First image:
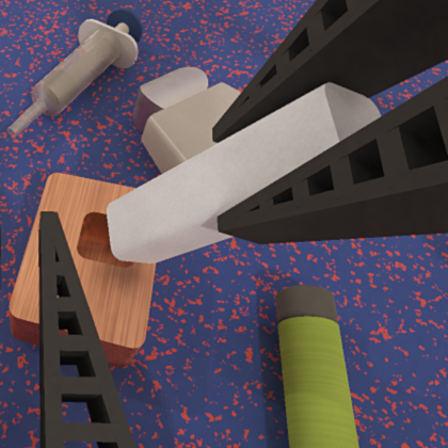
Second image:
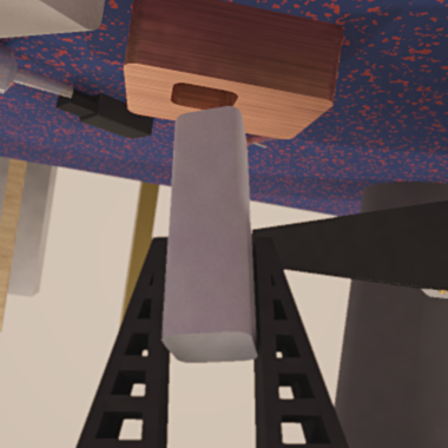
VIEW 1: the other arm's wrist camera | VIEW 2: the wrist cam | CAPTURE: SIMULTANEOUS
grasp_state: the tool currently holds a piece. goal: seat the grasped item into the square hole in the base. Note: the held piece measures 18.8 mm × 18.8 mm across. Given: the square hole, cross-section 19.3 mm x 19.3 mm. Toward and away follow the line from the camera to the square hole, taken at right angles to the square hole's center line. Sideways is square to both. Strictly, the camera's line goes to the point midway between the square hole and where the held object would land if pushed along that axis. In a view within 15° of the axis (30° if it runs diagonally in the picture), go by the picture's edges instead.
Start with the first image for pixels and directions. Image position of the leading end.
(133, 232)
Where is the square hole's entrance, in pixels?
(108, 238)
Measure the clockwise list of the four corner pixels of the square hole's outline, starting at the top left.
(85, 209), (141, 221), (133, 270), (74, 256)
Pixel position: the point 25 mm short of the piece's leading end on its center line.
(197, 204)
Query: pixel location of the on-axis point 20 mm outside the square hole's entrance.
(119, 204)
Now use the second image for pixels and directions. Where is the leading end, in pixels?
(212, 134)
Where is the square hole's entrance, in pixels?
(203, 98)
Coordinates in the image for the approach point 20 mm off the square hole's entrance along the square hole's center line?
(193, 164)
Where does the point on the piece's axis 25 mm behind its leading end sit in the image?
(211, 203)
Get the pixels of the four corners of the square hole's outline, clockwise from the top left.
(173, 80), (241, 93), (228, 114), (169, 103)
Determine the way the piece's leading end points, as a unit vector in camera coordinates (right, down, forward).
[0.03, -0.86, 0.51]
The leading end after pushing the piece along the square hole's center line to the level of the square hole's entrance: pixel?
(218, 93)
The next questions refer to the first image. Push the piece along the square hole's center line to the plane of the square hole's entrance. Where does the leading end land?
(125, 251)
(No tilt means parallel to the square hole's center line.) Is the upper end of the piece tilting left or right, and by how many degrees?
Right, 31 degrees
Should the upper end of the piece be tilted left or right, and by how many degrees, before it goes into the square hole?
Left, 31 degrees
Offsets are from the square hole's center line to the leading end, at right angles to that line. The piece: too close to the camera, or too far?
Too close
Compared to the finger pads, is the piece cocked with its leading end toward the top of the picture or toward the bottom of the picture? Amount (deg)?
0°
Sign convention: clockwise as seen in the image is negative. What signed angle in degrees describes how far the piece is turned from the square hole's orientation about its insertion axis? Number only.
22
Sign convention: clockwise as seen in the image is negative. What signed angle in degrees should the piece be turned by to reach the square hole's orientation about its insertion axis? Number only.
-22
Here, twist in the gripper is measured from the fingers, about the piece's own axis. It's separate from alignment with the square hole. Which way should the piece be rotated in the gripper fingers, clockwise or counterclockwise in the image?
Clockwise
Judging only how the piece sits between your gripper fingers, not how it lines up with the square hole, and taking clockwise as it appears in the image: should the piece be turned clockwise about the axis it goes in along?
Yes
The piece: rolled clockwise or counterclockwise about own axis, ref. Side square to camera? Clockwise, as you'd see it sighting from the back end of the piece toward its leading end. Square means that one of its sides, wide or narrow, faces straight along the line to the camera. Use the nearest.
clockwise
